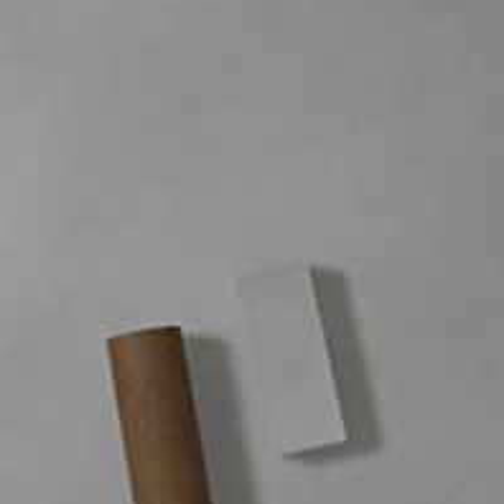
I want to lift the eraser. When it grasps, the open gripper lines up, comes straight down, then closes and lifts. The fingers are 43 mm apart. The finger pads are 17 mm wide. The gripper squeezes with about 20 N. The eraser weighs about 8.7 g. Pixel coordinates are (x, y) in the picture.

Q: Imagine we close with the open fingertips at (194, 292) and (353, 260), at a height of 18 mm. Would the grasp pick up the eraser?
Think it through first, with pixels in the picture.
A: Way in: clear.
Between the pads: nothing. They close 7 mm short of it.
Answer: No.
